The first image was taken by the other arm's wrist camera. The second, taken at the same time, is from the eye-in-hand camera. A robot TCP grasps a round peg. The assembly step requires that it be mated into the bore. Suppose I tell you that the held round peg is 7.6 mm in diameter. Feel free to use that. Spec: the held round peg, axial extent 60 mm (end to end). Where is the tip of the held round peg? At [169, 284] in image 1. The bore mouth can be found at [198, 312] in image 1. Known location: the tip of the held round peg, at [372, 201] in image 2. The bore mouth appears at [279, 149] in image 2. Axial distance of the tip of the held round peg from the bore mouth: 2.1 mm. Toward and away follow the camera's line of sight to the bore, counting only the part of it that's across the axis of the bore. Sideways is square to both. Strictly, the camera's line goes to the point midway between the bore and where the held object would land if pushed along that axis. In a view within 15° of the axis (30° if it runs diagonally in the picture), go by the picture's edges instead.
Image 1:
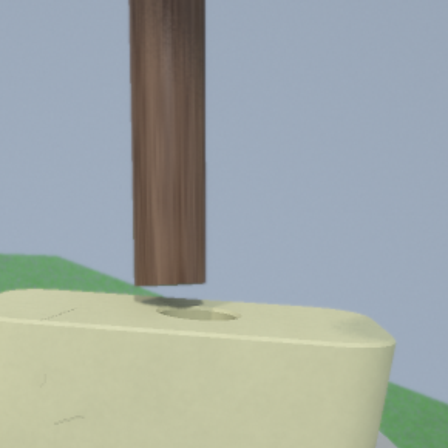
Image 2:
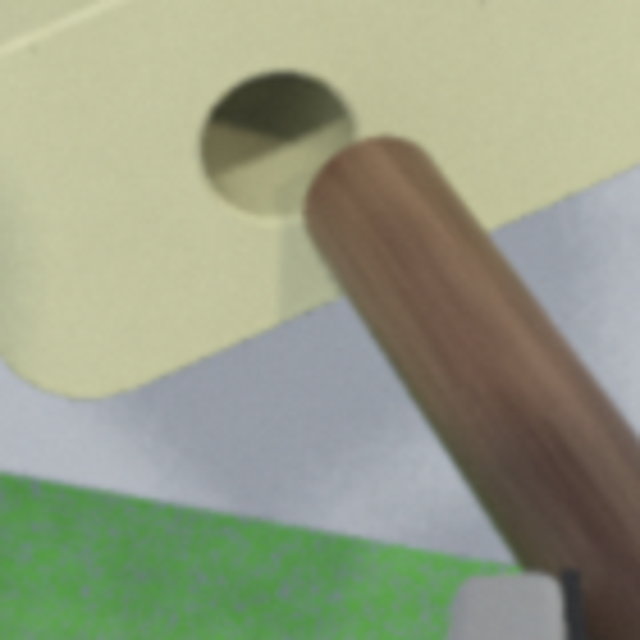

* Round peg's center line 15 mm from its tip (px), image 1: [168, 135]
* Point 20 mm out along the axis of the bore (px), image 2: [361, 343]
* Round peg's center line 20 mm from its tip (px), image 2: [529, 429]
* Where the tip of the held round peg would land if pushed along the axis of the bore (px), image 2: [363, 183]
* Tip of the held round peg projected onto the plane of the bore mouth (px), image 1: [168, 305]
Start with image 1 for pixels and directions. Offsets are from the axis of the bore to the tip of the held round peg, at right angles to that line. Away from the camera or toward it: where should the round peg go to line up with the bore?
Toward it
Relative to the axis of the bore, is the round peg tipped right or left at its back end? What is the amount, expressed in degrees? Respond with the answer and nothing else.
Left, 6 degrees
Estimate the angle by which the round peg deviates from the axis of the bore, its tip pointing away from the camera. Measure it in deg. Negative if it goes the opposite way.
-9
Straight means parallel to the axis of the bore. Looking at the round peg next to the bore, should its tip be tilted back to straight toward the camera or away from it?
Its tip should be tilted back away from the camera.
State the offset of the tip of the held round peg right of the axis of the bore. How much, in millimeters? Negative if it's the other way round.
-3
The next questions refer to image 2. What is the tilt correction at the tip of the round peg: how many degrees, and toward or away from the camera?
9° away from the camera
